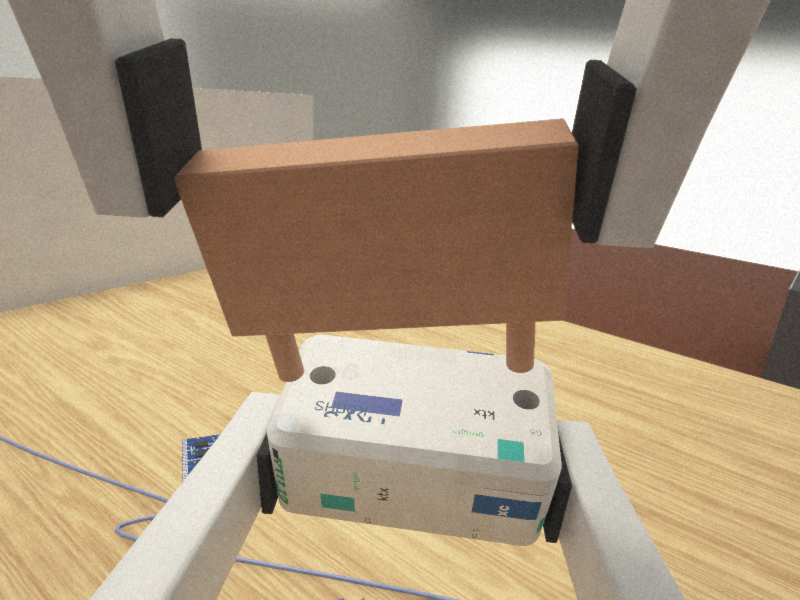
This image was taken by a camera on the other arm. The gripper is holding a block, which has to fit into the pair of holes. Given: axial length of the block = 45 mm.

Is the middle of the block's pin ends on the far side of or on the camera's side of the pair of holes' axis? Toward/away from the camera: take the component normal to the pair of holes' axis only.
camera's side
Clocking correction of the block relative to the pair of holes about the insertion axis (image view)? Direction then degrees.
CW 4 deg
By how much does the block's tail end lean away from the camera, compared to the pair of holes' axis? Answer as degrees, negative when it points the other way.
+1
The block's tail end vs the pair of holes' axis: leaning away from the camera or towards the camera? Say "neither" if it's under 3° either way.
neither
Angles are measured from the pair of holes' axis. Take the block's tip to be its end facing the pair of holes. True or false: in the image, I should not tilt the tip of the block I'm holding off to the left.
False
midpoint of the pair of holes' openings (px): [422, 387]
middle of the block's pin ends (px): [403, 370]
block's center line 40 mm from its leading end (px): [375, 179]
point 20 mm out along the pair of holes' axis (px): [428, 315]
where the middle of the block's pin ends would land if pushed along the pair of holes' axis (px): [401, 412]
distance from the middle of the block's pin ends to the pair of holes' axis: 8.8 mm
